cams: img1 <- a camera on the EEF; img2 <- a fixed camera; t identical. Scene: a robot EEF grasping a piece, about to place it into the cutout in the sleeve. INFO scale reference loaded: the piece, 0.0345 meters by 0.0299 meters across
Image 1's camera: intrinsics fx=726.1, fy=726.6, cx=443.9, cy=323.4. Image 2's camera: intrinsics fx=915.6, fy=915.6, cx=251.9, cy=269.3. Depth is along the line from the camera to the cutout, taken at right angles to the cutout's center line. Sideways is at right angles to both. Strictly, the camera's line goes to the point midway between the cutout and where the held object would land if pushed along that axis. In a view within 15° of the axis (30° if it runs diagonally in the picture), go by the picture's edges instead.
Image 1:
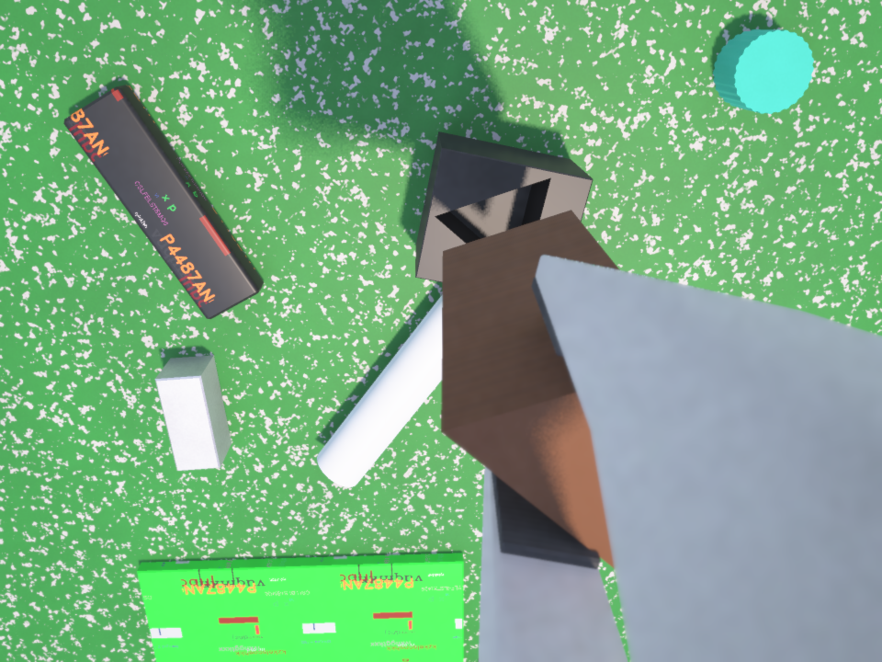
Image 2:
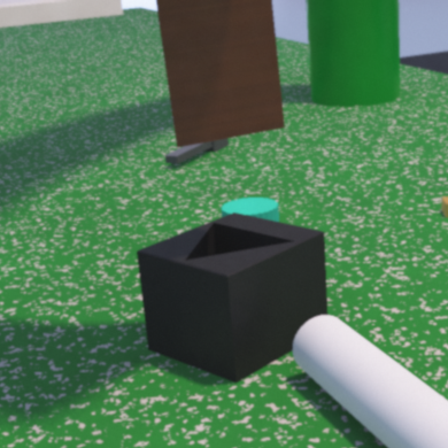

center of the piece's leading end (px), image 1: (517,266)
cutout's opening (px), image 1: (502,229)
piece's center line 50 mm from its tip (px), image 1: (540,335)
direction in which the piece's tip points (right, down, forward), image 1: [0.00, -0.35, 0.94]
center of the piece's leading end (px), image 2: (222,131)
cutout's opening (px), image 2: (231,240)
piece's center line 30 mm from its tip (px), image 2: (210,34)
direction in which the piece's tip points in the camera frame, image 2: [0.11, 0.92, 0.37]
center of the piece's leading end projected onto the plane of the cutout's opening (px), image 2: (231,240)
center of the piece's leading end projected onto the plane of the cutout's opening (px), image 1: (502,229)
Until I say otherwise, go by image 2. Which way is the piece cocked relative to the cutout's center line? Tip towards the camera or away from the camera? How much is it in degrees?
away, 1°
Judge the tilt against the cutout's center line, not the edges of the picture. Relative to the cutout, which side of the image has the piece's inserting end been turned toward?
Right
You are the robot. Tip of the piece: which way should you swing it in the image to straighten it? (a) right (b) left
b
